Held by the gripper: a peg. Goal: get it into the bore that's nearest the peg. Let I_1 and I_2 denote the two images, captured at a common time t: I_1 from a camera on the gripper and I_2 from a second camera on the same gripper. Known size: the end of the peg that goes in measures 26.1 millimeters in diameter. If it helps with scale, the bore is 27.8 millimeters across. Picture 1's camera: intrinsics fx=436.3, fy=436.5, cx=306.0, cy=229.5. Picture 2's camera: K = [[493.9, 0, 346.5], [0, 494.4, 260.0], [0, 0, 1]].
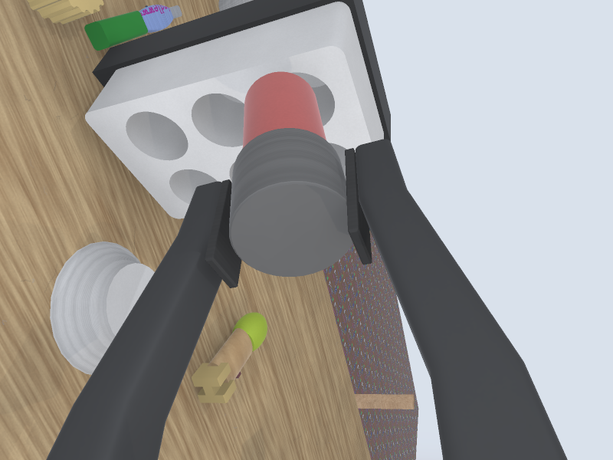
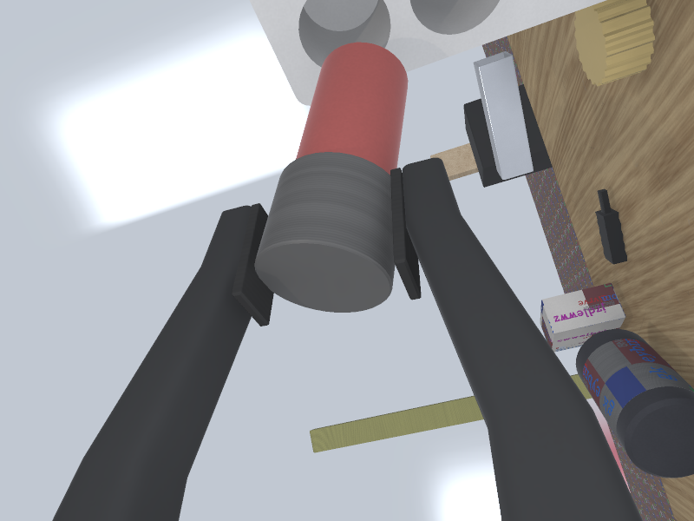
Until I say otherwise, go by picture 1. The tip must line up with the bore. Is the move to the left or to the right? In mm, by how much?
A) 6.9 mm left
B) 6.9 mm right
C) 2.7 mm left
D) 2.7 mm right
B

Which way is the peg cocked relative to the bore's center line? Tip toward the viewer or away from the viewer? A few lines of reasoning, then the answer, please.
Tip at x=280, y=105
50 mm back along its center line: x=288, y=186
If it were straight, that would be at x=254, y=209
The difference has a component of 25.5 px toward the viewer
At about 2.3 px/mm, that's 25.5 / 2.3 = 11.1 mm
Its tail end leans asin(11.1 / 50) = 13° that way, so its tip points away from the viewer
=> Away

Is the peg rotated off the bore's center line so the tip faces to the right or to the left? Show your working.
Tip at x=280, y=105
50 mm back along its center line: x=288, y=186
If it were straight, that would be at x=254, y=209
The difference has a component of 28.4 px to the right
At about 3.53 px/mm, that's 28.4 / 3.53 = 8.0 mm
Its tail end leans asin(8.0 / 50) = 9° that way, so its tip points to the left
=> Left

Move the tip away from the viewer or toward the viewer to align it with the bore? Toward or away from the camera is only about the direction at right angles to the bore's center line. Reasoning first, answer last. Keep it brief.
Picture 1: tip at x=280, y=105, bore at x=299, y=104
Picture 2: tip at x=364, y=77, bore at x=344, y=29
Let g be the gap along the axis, d the offset away from picture 1's camera, and s the offset to the right in picture 1
s ≈ -6.9 mm
In picture 1 it looks 1.9 mm out along the axis: 0.6 g + 0.8 d + 0.03 s = 1.9
In picture 2 it looks 13.7 mm out along the axis: 0.39 g - 0.87 d - 0.31 s = 13.7
Solving: g = 13.3 mm, d = -7.3 mm
=> Away
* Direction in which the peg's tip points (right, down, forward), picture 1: [-0.09, -0.66, 0.74]
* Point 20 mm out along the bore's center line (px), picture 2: x=348, y=60
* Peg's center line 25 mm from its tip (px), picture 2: x=352, y=137
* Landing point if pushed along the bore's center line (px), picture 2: x=361, y=57
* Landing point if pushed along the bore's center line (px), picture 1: x=286, y=83

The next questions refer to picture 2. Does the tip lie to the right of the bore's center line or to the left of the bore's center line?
Right

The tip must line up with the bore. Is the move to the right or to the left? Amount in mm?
3.8 mm left
